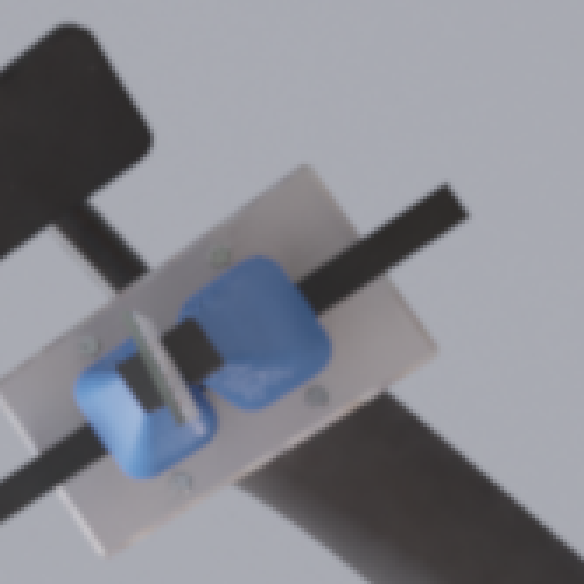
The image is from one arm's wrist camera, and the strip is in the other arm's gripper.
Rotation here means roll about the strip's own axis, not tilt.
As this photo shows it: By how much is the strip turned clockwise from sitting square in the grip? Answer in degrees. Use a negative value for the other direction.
7

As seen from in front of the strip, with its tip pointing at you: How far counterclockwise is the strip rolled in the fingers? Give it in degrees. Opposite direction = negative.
-7
